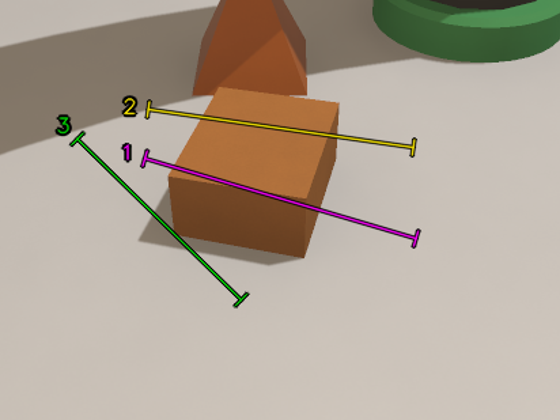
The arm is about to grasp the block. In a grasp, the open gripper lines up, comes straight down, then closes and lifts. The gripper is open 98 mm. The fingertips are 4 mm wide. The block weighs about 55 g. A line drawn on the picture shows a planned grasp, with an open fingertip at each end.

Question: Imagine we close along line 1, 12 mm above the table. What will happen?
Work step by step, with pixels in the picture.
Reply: Open fingertips: (144, 158) and (416, 238)
Way in: clear.
The fingers overlap it by 13 mm from their tips.
Width at the pads: 46 mm
Once gripped, the pads press on it about 15° from head-on.
Weight: about 55 g
Center of mass: (258, 167), 12 mm horizontally from the middle of where it's gripped
The pads can hold that.
Answer: It's held firmly, and lifts cleanly.
